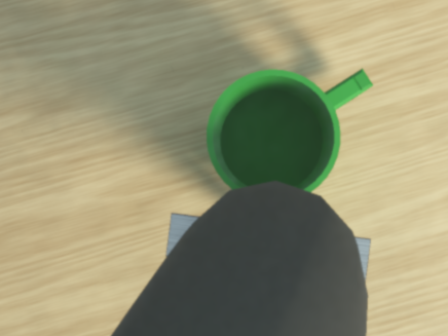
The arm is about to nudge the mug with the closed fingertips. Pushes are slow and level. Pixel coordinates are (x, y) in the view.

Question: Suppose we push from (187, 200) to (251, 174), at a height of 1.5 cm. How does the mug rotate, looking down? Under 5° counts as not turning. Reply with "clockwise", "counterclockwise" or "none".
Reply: counterclockwise
